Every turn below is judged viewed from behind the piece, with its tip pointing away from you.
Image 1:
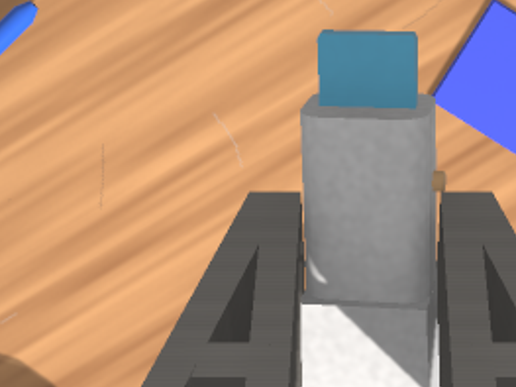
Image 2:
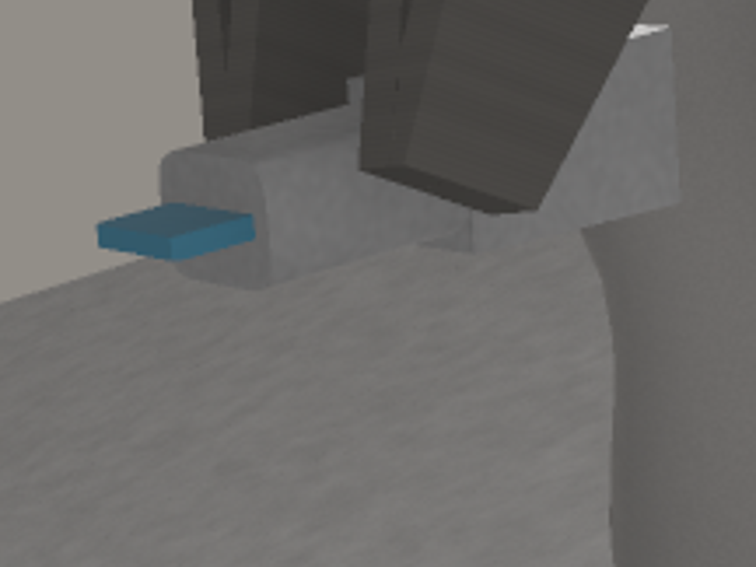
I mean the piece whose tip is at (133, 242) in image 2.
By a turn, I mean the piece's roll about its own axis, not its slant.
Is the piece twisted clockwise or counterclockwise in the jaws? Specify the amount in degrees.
9° counterclockwise

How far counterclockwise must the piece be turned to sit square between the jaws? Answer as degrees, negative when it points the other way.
-9
